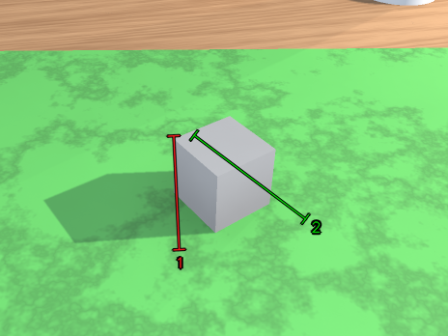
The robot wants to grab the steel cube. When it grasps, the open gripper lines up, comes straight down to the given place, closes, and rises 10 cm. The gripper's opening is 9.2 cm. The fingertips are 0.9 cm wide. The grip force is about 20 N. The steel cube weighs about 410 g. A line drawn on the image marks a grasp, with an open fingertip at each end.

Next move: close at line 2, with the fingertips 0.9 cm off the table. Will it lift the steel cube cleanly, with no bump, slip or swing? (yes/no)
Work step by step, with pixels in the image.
Open fingertips: (194, 135) and (305, 218)
Way in: clear.
The fingers overlap it by 2.8 cm from their tips.
Width at the pads: 3.6 cm
Once gripped, the pads press on it head-on.
Weight: about 410 g
Center of mass: (222, 172), 1.8 cm horizontally from the middle of where it's gripped
The pads can hold that.
Answer: yes
